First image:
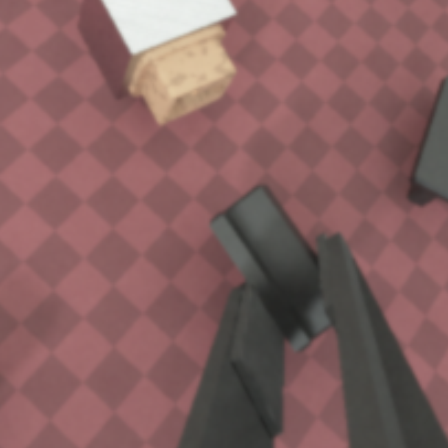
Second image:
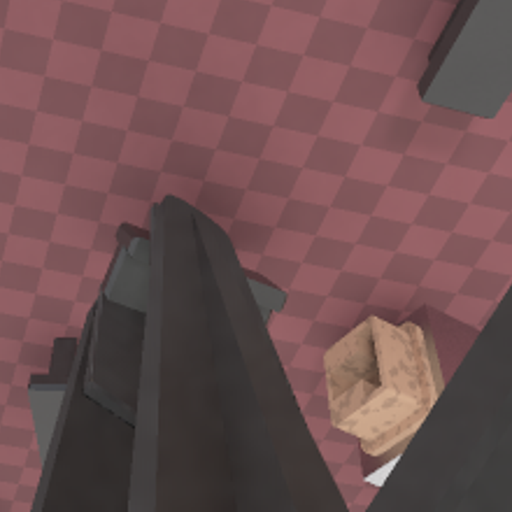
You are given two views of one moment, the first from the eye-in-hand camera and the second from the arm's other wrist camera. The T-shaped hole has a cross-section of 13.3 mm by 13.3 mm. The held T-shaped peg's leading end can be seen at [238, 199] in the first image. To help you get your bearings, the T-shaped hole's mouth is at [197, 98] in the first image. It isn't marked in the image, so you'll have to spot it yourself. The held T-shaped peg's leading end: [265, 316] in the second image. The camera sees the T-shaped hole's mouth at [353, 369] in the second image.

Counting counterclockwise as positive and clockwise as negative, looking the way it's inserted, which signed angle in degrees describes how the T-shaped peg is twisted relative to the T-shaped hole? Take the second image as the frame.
40°
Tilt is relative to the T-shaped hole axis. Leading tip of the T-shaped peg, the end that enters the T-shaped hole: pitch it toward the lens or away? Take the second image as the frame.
Away
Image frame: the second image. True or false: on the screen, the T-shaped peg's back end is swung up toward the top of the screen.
False
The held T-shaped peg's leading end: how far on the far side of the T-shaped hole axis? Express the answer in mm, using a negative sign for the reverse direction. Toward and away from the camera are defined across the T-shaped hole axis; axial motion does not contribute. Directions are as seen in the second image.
-2.5
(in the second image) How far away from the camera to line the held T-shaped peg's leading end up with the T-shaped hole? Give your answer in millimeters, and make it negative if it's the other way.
+2.5
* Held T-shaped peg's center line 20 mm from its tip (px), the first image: [295, 281]
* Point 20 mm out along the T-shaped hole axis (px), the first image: [242, 178]
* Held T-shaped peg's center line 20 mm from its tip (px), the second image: [170, 281]
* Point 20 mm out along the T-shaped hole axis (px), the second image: [271, 331]
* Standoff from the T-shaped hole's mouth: 23.6 mm
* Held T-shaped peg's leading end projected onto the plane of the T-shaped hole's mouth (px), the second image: [364, 363]
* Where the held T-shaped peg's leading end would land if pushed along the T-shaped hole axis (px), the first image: [185, 103]
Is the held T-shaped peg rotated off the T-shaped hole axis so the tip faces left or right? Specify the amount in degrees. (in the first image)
6 degrees left
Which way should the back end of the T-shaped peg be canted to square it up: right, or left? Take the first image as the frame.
It should be canted left.
